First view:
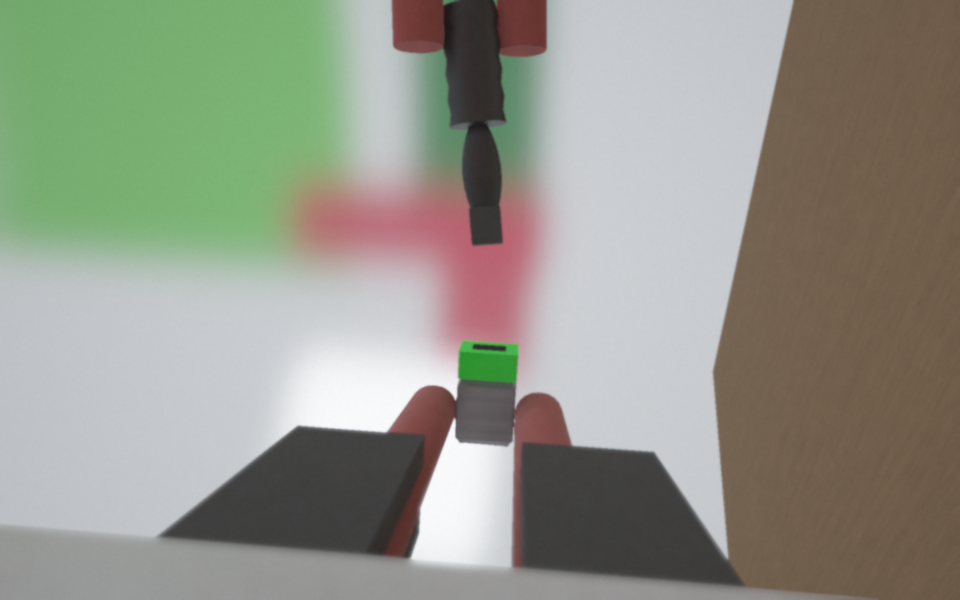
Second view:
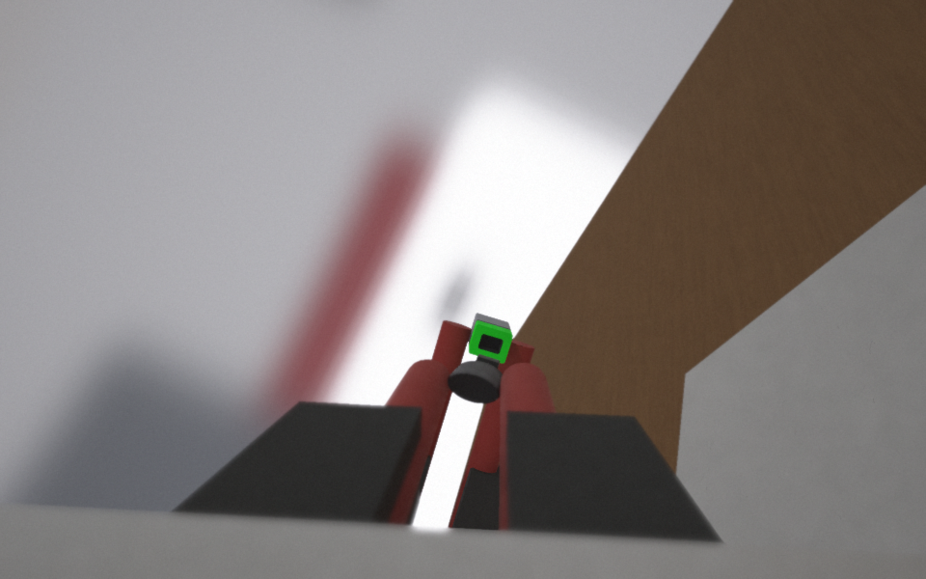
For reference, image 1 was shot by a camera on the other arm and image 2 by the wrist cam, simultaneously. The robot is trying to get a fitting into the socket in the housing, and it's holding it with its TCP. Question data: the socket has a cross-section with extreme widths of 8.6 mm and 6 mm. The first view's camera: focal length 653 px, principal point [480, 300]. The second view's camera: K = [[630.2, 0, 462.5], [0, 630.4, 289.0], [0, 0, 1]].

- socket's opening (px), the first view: [489, 347]
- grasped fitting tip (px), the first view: [487, 244]
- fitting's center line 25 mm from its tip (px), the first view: [479, 141]
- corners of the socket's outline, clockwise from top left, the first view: [473, 343], [506, 346], [506, 351], [471, 349]
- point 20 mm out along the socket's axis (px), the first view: [494, 268]
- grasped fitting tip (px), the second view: [487, 364]
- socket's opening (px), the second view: [490, 344]
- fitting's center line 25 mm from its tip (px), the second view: [482, 372]
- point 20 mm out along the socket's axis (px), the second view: [492, 358]
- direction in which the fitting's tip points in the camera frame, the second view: [0.10, 0.01, 0.99]
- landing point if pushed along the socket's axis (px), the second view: [485, 345]
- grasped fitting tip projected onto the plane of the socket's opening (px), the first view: [481, 348]

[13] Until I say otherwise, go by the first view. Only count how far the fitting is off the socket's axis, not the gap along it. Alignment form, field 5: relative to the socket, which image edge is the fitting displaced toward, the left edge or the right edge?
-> Left edge

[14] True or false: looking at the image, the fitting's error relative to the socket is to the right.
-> False

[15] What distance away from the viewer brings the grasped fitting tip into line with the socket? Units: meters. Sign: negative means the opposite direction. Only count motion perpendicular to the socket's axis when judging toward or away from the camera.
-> 0.001

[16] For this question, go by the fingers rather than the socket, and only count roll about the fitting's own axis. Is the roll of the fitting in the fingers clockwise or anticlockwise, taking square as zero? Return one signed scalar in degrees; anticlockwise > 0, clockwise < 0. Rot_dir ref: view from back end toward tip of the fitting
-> -15

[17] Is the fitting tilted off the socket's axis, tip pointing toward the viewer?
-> yes

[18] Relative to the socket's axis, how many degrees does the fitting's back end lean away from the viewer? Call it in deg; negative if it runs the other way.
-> 8

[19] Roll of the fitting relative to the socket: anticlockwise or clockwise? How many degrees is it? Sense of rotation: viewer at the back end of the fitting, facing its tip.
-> 0°

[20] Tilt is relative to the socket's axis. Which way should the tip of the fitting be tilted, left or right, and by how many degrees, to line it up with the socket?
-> Left, 8 degrees

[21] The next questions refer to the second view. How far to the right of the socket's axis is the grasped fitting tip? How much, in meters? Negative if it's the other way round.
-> -0.002

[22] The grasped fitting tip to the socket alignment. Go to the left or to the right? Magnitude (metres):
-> 0.002 m right

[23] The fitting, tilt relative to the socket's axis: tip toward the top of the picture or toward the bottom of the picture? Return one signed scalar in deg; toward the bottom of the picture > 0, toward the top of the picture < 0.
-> 10

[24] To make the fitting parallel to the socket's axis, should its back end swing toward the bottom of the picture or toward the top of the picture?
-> down
